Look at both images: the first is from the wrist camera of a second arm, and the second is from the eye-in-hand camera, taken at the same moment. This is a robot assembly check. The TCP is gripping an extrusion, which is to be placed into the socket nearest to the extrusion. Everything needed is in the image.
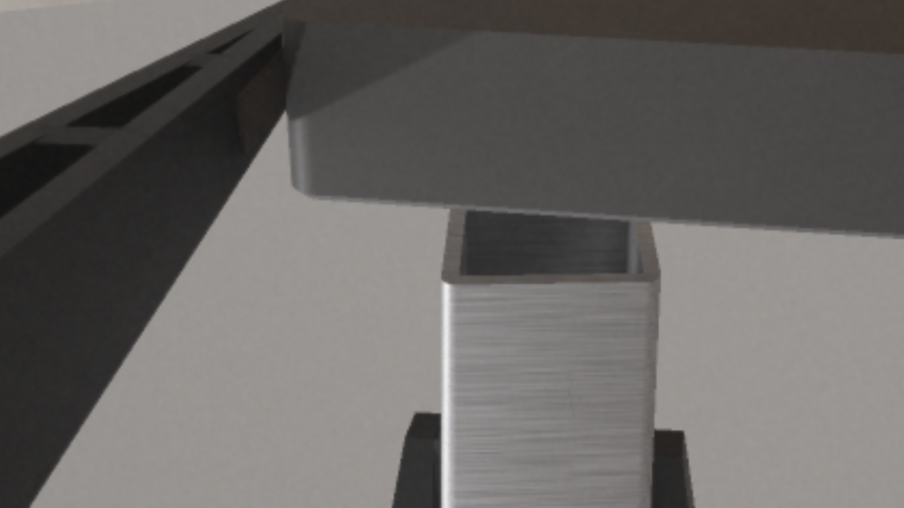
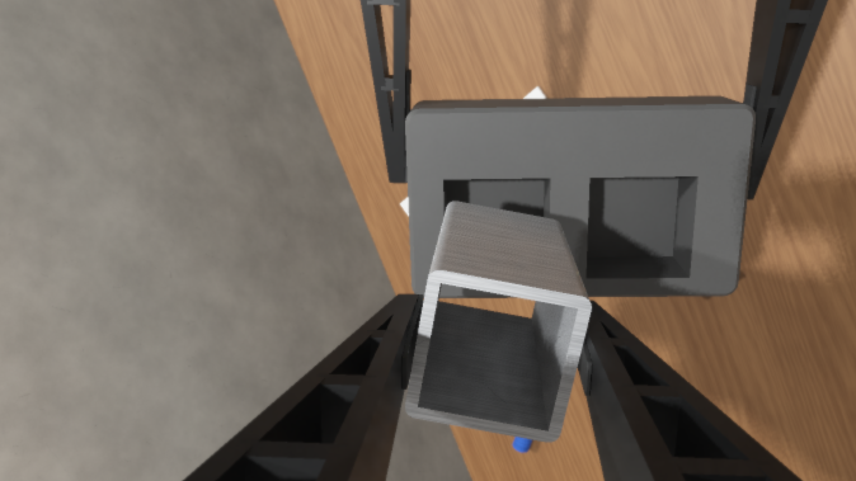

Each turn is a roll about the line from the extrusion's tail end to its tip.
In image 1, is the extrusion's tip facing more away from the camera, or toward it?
Toward
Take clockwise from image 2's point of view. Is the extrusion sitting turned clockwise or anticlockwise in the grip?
Clockwise
